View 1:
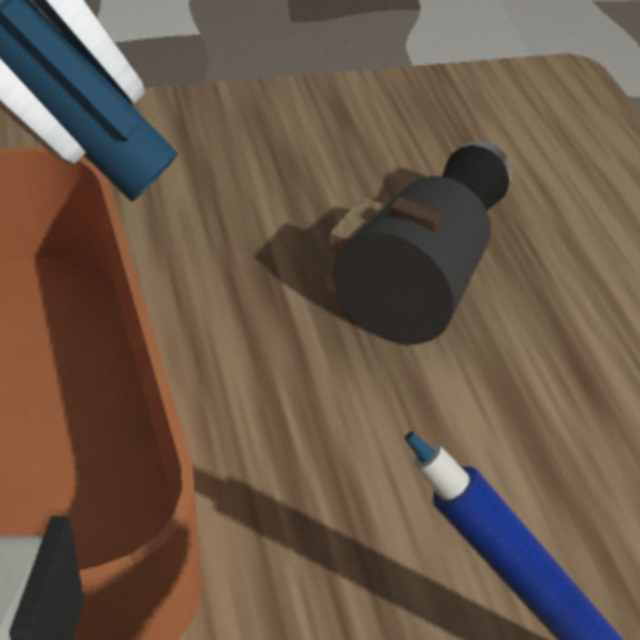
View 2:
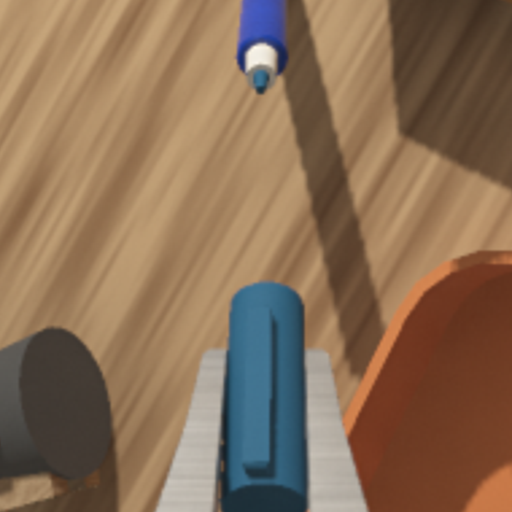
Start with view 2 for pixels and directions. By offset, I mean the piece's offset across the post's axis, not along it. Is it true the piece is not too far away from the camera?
No
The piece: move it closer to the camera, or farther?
Closer
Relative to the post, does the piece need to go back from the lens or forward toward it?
Forward toward the lens, 3.2 mm.
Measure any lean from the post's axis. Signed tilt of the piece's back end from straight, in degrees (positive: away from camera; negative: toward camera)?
+11°
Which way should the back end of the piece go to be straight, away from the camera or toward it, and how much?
Toward the camera, 11 degrees.
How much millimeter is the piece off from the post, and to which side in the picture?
2.3 mm to the right
